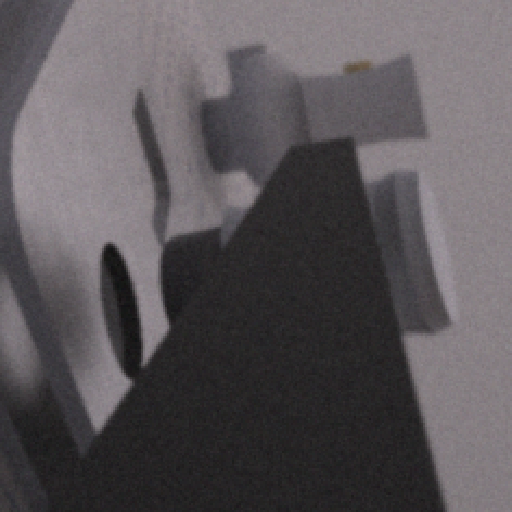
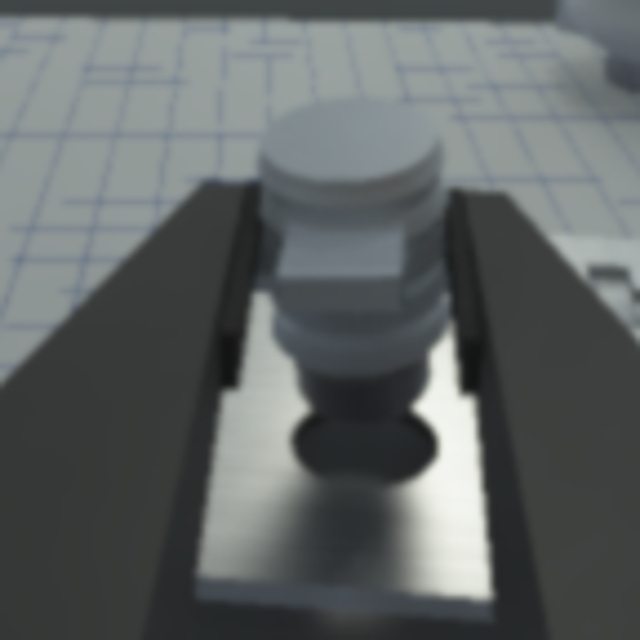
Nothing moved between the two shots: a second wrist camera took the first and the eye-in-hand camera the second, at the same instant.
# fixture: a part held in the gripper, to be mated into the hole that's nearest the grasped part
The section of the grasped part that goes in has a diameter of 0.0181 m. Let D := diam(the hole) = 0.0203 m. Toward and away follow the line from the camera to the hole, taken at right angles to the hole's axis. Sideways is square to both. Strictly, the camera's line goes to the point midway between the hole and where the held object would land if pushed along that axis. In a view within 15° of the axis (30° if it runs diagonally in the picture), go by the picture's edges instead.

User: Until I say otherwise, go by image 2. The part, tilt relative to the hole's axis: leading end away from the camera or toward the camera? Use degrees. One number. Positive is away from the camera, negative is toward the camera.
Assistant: +6.0
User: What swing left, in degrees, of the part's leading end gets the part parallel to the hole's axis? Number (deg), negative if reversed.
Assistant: +4.9
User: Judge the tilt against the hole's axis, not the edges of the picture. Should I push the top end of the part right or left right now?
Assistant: Right
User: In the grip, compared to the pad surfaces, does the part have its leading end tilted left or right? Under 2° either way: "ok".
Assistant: Right
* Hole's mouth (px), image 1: (122, 311)
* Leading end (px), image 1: (183, 298)
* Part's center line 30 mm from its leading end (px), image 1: (391, 257)
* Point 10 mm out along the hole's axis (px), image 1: (190, 300)
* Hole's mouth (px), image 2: (365, 441)
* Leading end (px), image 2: (364, 380)
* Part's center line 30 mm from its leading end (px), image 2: (352, 182)
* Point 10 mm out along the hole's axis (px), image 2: (368, 375)
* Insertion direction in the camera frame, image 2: [-0.04, 0.96, 0.27]
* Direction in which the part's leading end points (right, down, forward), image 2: [0.04, 0.93, 0.37]
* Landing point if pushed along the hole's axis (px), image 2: (361, 440)
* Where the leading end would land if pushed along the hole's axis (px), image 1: (121, 308)
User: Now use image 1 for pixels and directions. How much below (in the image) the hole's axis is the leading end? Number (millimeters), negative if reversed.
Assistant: -0.5
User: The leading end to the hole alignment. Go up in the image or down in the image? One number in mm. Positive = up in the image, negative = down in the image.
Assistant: -0.5
